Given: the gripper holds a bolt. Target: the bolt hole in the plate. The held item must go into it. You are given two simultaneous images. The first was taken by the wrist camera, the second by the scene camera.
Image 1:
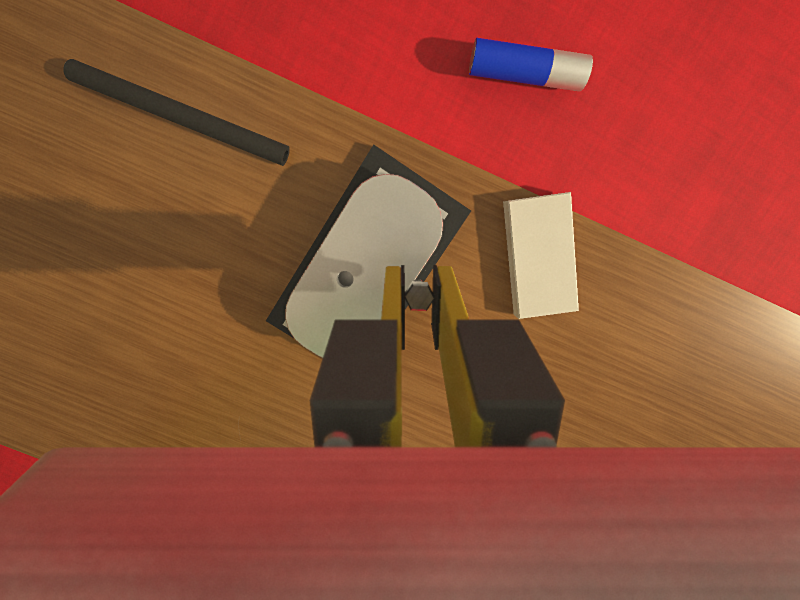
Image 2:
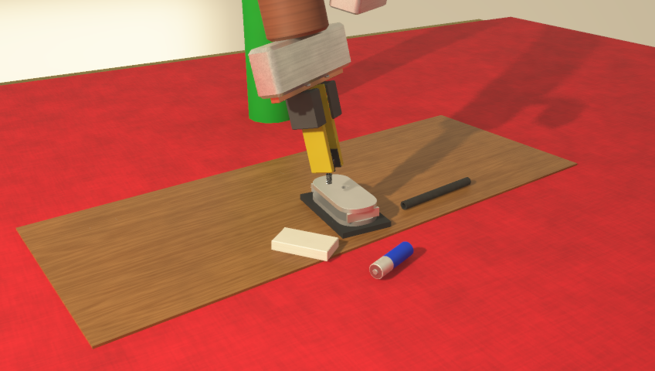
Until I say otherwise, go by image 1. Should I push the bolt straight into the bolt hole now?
No. Move the bolt 30.9 mm left and 0.6 mm up in the image. Then push it straight in.
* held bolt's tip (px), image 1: (417, 286)
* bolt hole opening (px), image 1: (345, 279)
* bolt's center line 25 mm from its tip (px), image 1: (419, 297)
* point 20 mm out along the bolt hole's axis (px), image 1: (338, 286)
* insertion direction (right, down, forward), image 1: [0.00, -0.18, 0.98]
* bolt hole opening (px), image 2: (344, 187)
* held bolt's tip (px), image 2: (329, 183)
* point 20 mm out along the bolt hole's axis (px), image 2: (344, 169)
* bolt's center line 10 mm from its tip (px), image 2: (329, 174)
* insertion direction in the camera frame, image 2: [0.00, 0.91, 0.41]
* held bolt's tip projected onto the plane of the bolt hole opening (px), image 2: (329, 198)
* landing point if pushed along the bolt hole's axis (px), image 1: (416, 280)

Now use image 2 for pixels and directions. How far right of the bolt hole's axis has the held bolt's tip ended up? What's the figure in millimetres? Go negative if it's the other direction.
-15.7
